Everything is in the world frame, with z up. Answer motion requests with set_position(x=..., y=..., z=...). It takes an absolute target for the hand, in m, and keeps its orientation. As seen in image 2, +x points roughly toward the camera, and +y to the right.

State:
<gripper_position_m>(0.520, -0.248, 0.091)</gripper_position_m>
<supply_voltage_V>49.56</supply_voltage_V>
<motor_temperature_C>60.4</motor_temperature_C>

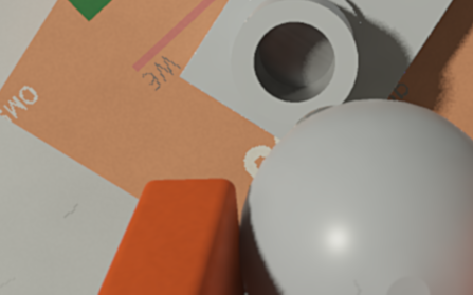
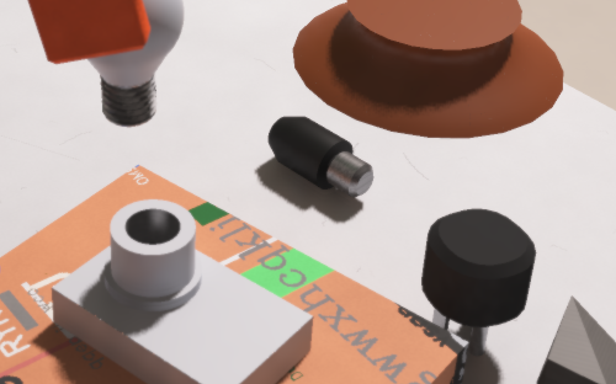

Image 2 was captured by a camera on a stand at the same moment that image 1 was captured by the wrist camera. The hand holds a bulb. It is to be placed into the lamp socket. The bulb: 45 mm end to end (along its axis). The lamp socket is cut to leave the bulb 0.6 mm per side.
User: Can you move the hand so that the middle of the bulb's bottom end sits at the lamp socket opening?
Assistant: set_position(x=0.513, y=-0.243, z=0.048)
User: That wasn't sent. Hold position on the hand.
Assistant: set_position(x=0.520, y=-0.248, z=0.091)
